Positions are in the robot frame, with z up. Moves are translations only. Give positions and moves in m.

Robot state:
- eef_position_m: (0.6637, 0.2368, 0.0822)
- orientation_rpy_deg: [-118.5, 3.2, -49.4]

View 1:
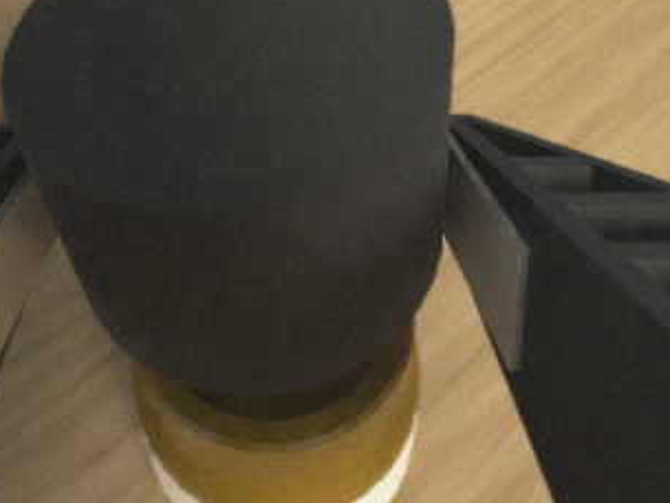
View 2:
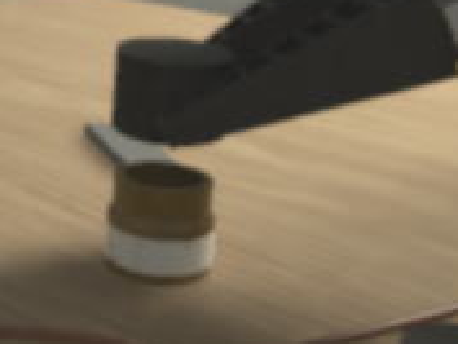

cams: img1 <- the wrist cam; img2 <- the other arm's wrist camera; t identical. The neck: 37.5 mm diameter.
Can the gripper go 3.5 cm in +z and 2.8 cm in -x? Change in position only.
(-0.0280, 0.0000, 0.0350)

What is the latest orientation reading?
[-118.5, 3.2, -49.4]

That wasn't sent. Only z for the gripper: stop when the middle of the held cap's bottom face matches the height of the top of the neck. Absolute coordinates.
(0.6637, 0.2368, 0.0637)
